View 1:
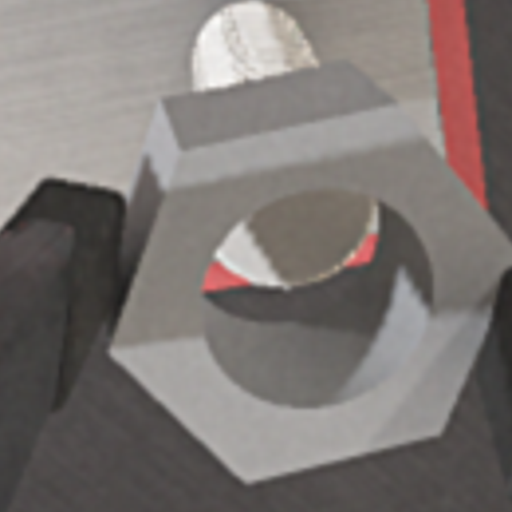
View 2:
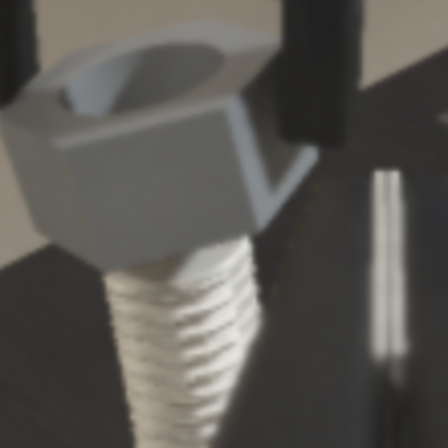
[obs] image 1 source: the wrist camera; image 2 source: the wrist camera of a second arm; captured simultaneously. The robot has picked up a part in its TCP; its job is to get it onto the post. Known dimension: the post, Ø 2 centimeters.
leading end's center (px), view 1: [279, 229]
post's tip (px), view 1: [288, 204]
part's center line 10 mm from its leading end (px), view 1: [301, 269]
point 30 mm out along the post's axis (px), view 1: [319, 329]
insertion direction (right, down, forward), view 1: [-0.04, -0.29, 0.95]
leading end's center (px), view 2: [178, 196]
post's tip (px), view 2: [174, 242]
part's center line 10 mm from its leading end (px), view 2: [157, 127]
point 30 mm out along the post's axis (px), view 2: [138, 29]
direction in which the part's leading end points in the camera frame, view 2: [0.18, 0.88, 0.45]
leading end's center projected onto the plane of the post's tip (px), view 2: [185, 240]
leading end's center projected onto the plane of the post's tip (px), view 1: [274, 207]

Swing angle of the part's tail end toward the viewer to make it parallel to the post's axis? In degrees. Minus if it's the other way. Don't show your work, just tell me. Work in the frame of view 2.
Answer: 2

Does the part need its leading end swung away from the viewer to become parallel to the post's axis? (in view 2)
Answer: yes

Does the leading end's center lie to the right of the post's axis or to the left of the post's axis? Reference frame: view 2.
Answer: right

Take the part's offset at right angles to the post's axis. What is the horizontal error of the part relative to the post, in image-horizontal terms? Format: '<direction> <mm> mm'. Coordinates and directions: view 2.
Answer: right 1.5 mm

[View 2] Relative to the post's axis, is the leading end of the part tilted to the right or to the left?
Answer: right

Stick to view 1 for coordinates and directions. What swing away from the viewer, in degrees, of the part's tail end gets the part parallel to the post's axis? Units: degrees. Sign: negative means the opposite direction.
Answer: -3

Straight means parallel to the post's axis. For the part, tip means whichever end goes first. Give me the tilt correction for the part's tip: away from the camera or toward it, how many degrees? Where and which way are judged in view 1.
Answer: Away from the camera, 3°

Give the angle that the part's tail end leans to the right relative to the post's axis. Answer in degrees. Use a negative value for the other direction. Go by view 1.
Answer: 7
